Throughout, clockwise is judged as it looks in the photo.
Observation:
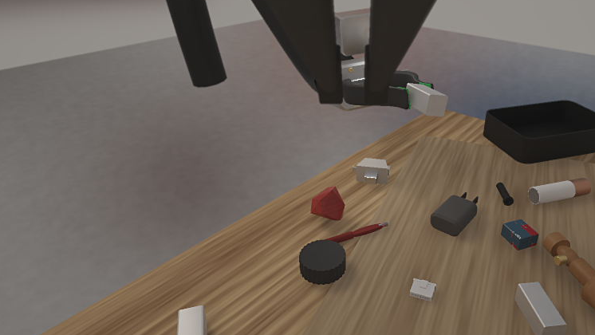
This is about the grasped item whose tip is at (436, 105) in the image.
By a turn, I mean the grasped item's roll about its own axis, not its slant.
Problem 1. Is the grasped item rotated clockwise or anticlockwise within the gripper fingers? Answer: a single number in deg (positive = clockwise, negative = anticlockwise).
+16
